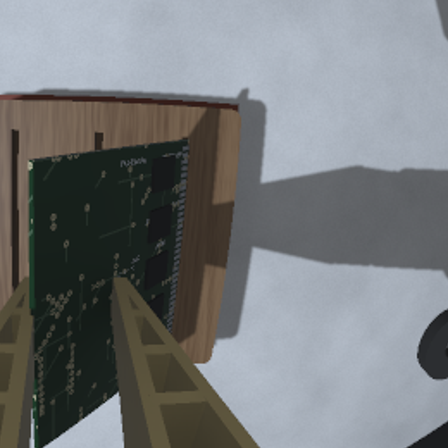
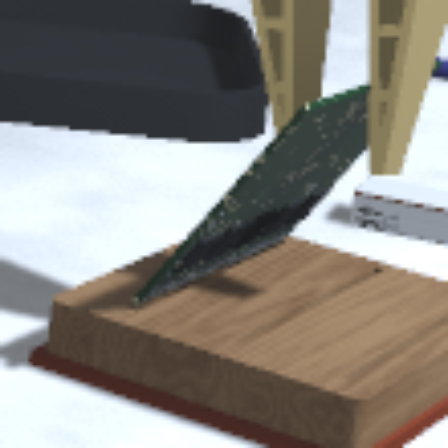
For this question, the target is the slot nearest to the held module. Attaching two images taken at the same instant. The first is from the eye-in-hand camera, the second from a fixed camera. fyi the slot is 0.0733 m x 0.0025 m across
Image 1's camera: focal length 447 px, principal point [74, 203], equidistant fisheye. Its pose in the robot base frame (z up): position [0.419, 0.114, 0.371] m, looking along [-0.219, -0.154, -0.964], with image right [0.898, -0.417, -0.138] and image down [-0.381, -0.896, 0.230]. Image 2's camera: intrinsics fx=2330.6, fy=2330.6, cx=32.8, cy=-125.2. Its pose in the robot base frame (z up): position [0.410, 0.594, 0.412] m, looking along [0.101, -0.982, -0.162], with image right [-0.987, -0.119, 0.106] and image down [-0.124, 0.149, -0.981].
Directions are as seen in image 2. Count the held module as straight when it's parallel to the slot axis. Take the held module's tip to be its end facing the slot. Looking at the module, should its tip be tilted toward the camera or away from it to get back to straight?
toward

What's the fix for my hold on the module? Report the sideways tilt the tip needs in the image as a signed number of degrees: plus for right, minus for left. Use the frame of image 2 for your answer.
30°

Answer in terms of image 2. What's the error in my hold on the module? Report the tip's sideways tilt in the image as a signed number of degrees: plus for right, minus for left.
-30°

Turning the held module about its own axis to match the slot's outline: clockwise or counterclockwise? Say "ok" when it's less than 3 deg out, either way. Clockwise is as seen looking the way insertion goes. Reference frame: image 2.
ok
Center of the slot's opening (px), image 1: [176, 252]
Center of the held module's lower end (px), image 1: [178, 254]
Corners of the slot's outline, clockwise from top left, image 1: [181, 138], [189, 139], [169, 348], [162, 348]
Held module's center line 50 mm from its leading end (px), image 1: [74, 309]
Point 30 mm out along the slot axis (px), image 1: [185, 291]
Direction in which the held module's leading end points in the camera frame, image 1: [0.66, -0.17, 0.73]
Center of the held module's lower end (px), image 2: [211, 268]
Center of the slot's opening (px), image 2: [212, 273]
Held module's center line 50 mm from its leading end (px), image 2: [341, 124]
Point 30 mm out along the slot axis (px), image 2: [227, 150]
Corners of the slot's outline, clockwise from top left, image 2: [129, 307], [277, 239], [286, 242], [139, 310]
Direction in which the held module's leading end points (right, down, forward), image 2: [-0.55, 0.72, 0.41]
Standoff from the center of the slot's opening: 1.0 mm
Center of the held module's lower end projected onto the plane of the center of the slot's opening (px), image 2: [211, 272]
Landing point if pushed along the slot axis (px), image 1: [177, 253]
